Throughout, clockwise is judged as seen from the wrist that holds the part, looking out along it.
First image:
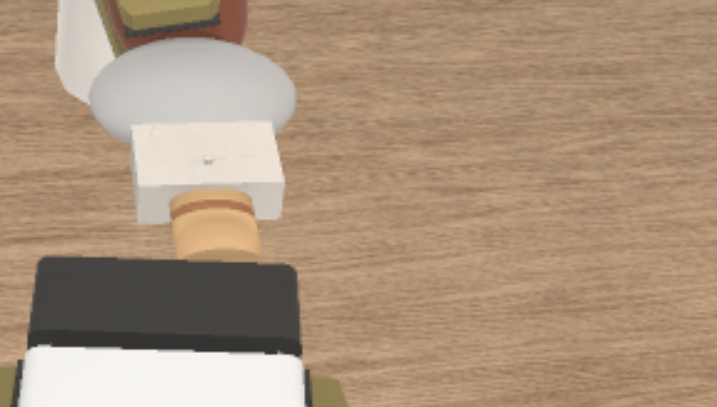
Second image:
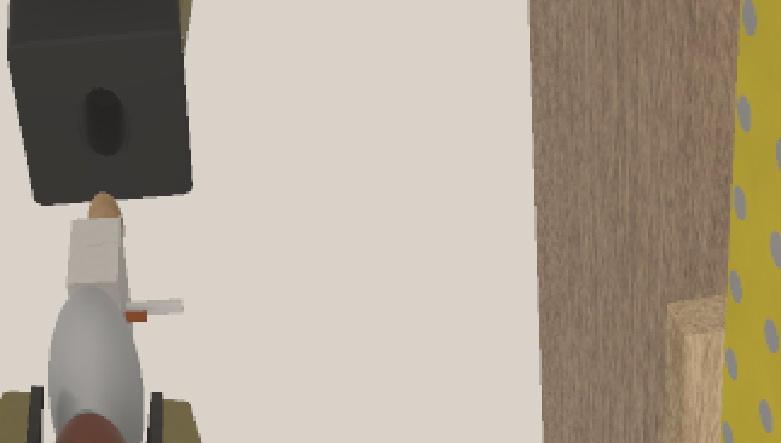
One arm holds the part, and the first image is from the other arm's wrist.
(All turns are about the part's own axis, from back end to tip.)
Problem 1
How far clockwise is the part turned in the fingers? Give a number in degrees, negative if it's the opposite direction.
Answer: -8
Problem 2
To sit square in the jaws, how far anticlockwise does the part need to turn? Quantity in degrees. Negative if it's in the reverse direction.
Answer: -8
